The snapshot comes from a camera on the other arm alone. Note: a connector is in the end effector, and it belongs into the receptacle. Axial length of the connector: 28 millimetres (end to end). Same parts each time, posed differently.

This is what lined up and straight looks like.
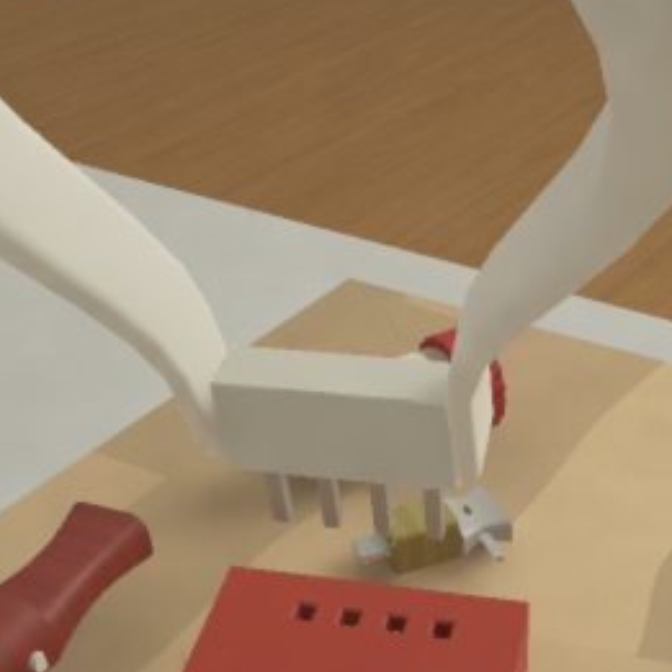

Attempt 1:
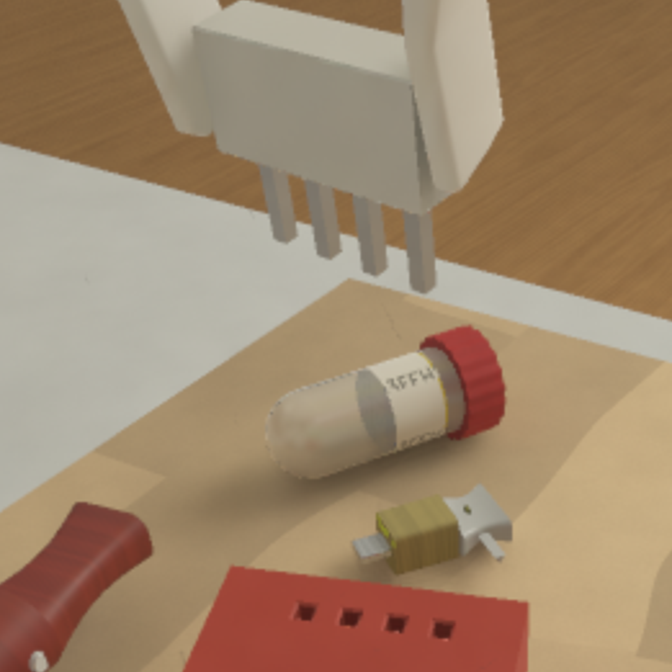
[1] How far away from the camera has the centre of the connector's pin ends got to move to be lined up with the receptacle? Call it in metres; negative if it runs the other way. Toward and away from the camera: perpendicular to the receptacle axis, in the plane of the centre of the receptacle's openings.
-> -0.0114
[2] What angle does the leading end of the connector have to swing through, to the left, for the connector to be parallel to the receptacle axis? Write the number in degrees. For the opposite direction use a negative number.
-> 1
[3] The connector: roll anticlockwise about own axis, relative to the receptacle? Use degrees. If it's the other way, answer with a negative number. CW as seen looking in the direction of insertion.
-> -25
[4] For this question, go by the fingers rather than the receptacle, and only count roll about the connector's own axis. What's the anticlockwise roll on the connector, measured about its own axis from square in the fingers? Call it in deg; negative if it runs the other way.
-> -8
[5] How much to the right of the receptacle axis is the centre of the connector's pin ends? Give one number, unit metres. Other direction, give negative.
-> 0.0038
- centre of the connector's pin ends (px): (352, 261)

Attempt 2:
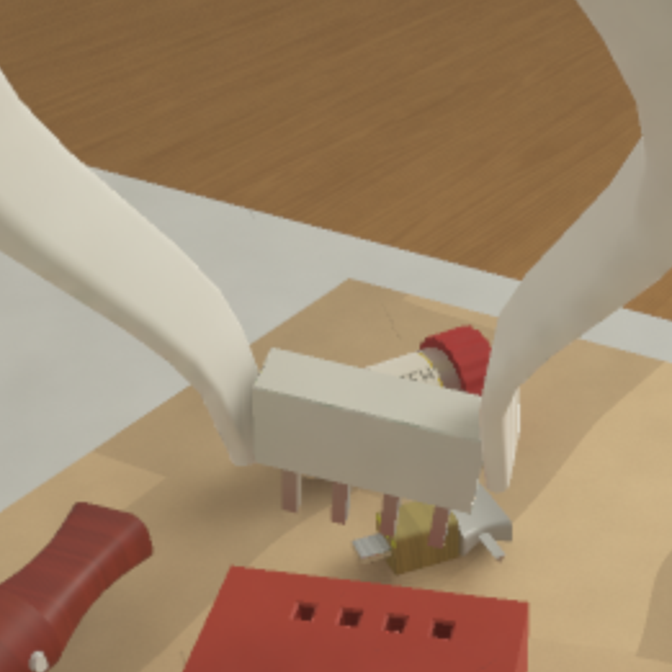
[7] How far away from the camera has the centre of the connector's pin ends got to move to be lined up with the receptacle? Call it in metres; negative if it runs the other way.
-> -0.0064
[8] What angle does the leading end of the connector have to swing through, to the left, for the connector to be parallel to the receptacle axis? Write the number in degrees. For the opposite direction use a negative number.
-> -9
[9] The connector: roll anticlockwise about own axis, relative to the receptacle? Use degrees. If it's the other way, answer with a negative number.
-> 0
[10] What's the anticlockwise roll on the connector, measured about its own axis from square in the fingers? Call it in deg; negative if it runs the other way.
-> 0
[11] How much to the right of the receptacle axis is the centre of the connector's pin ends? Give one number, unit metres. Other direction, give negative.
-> 0.0008
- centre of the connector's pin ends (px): (363, 523)

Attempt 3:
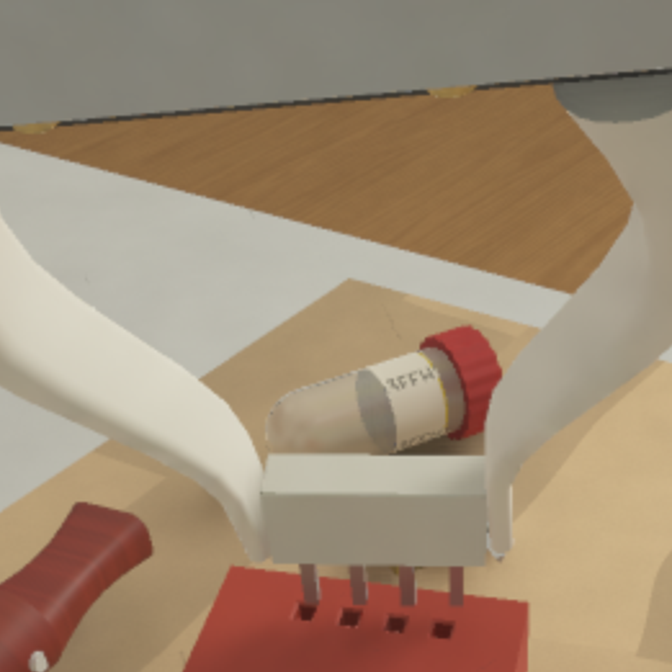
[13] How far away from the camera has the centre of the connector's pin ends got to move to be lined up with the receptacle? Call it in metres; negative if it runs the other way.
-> -0.0012
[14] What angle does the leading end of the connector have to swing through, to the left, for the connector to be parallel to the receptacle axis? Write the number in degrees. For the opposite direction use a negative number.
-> -2
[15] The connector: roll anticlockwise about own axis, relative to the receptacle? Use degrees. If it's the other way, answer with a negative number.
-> 10
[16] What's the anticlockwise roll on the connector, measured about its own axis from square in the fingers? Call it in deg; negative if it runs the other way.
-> 0
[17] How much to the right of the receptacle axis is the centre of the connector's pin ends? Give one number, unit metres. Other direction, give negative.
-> 0.0025
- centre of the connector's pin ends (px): (384, 600)

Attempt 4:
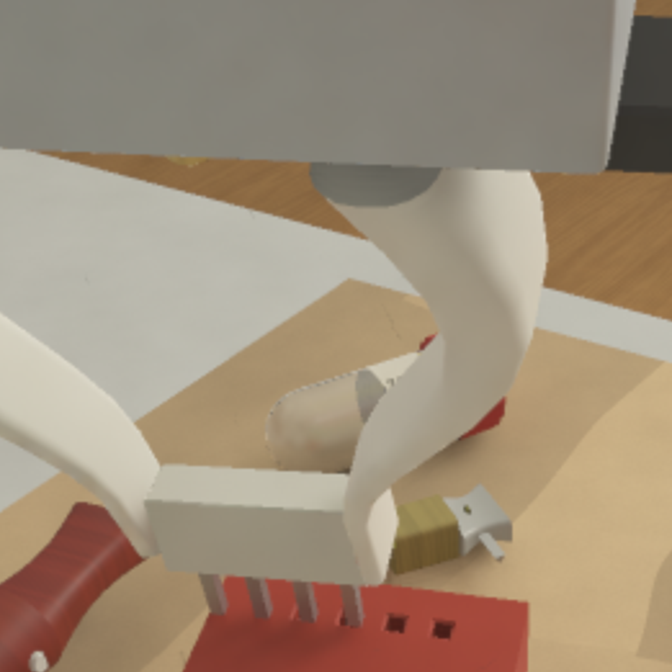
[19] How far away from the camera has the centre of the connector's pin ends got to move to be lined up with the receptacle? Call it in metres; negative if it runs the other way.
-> -0.0036
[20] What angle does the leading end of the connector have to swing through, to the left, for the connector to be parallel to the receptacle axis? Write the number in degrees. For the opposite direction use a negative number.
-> 0
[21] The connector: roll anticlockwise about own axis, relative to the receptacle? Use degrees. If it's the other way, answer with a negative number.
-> 2
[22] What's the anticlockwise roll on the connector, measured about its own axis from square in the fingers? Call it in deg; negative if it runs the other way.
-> 2
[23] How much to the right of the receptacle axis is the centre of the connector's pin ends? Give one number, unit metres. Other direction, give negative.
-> -0.0140
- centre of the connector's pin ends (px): (286, 615)

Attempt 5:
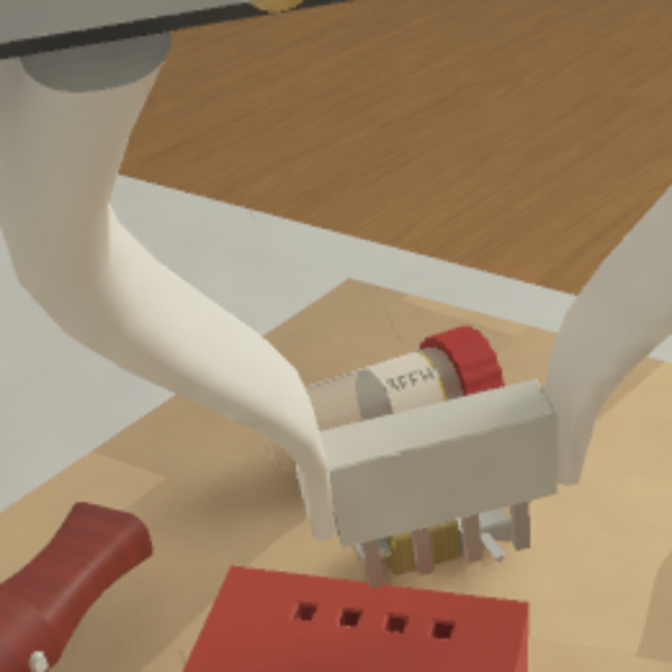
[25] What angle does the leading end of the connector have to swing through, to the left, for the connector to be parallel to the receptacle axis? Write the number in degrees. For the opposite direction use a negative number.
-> 2
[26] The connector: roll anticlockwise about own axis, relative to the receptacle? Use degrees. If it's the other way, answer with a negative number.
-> 27
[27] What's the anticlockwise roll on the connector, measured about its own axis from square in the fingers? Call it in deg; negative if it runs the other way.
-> 0
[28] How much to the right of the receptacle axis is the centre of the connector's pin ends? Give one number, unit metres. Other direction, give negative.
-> 0.0134
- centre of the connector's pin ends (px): (449, 563)

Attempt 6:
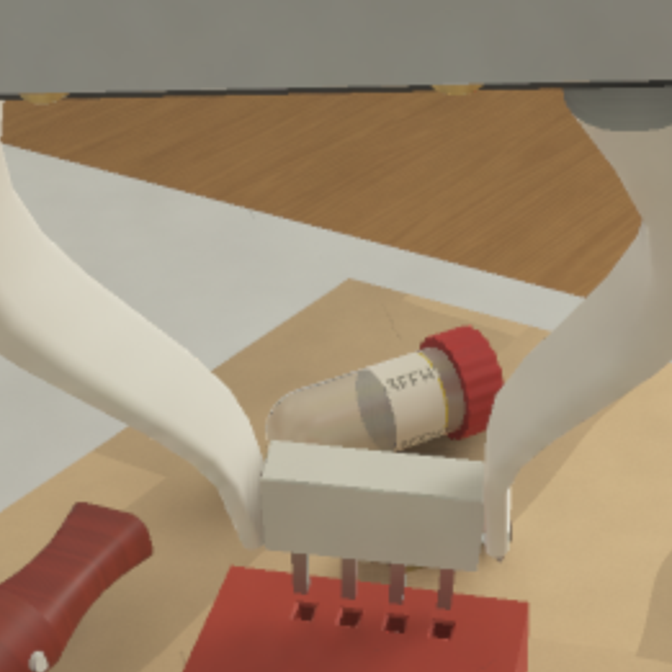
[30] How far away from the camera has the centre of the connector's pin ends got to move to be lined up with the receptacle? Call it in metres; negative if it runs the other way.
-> -0.0020
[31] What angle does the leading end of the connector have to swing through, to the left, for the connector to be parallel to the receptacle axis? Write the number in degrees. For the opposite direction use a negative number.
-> -6
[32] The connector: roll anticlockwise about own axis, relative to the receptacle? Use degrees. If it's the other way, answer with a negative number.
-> 7
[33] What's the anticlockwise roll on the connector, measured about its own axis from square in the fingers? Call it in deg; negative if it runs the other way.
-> 0
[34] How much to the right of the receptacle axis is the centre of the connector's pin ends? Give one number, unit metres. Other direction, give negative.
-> 0.0006
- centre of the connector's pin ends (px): (372, 596)
